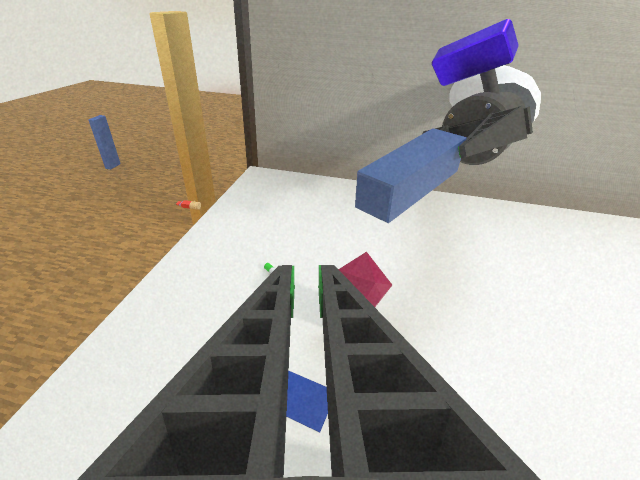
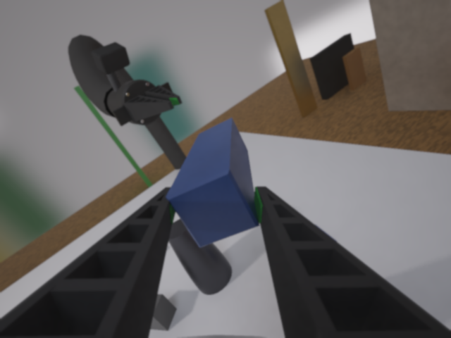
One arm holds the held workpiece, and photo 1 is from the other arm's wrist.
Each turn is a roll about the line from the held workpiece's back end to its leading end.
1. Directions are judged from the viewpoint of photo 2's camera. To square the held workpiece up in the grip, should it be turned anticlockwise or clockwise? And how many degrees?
clockwise, 27°
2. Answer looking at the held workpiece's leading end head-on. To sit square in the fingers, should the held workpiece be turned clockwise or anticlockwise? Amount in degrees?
anticlockwise, 27°
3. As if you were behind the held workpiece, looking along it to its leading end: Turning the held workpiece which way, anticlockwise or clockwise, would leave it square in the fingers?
clockwise
